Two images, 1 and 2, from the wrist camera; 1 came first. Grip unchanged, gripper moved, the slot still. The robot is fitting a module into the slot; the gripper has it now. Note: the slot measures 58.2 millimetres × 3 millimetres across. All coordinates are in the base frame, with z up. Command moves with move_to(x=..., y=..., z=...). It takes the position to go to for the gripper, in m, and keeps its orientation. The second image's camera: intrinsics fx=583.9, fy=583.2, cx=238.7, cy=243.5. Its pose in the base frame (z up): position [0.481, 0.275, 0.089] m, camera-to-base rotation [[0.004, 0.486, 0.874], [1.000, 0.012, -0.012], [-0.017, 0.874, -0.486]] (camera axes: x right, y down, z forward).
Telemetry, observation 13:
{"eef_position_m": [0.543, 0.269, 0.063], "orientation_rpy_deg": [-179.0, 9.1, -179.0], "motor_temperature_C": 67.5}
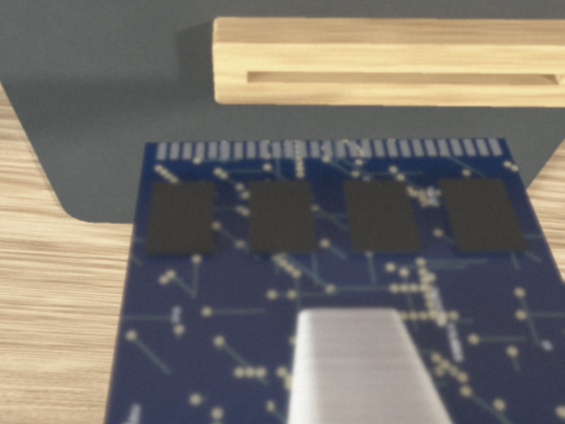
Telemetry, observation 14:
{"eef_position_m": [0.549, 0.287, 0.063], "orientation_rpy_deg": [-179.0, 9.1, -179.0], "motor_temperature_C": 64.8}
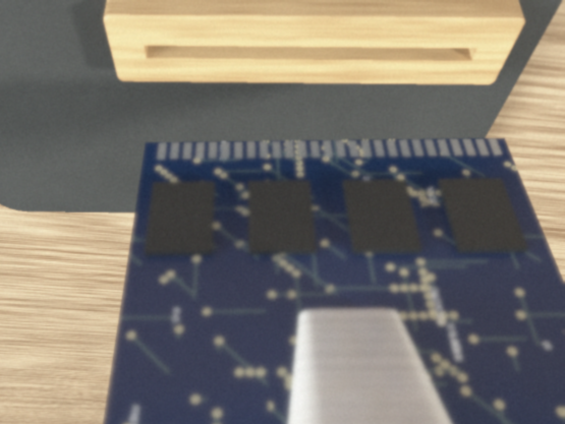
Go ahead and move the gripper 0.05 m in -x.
move_to(x=0.499, y=0.287, z=0.063)
